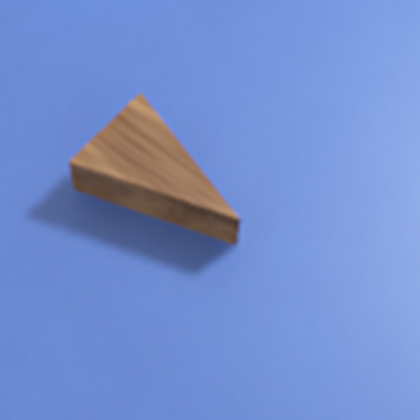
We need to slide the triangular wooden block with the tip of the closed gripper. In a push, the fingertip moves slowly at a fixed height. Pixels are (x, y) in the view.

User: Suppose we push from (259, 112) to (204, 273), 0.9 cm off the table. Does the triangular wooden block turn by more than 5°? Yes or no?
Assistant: Yes
